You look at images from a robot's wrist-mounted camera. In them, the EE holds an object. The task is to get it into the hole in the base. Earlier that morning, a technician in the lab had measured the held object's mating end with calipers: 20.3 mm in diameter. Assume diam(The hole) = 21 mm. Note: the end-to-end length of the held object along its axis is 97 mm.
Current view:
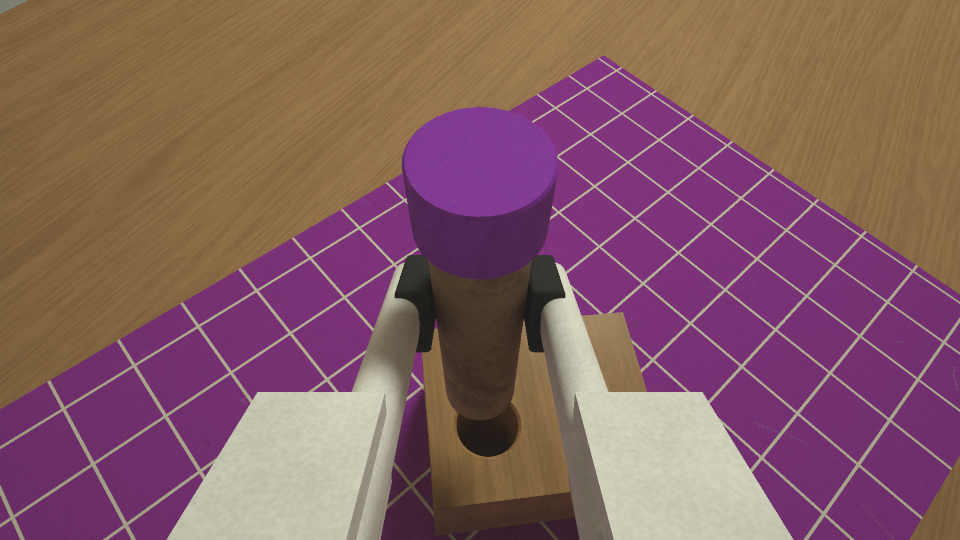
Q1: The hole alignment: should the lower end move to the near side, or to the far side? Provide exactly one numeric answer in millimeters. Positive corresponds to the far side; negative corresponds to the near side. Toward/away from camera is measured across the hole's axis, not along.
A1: -2
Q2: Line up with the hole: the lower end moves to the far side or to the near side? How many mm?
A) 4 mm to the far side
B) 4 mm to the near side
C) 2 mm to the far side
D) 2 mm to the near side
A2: D
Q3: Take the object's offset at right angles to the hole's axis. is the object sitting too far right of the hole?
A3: no
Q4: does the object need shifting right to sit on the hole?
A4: yes
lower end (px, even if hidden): (480, 389)
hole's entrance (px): (487, 424)
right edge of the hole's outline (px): (518, 430)
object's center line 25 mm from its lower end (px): (480, 353)
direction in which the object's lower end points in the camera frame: [0.00, 0.55, 0.83]
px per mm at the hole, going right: 3.0
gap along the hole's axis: 25 mm
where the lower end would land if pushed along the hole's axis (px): (475, 417)
